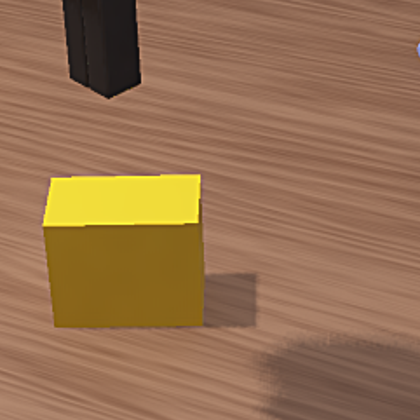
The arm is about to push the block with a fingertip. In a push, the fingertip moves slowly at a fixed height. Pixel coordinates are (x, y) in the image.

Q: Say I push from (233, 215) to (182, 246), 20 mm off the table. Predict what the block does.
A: It slides, and turns clockwise by about 10° (seen from above).
